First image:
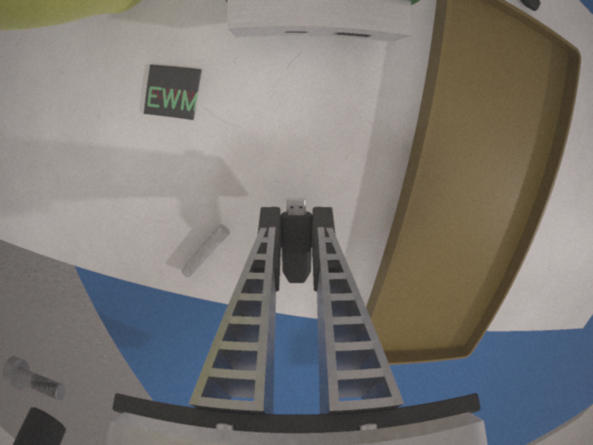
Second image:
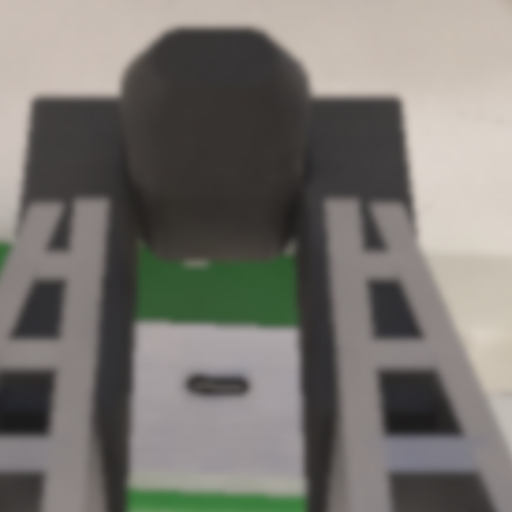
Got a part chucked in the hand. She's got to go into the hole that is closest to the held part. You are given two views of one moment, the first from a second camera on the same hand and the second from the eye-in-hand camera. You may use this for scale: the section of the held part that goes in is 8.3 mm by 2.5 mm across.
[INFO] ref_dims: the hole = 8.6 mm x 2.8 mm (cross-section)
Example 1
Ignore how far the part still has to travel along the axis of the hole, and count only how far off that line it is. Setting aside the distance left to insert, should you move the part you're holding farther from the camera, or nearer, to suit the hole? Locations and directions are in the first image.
Farther
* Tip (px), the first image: (296, 198)
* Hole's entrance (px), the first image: (296, 32)
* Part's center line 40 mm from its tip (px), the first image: (296, 278)
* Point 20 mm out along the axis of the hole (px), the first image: (296, 82)
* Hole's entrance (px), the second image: (217, 385)
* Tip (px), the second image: (217, 250)
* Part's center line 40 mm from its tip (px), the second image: (214, 65)
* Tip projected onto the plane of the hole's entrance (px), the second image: (217, 408)
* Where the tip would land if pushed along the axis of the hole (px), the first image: (296, 30)
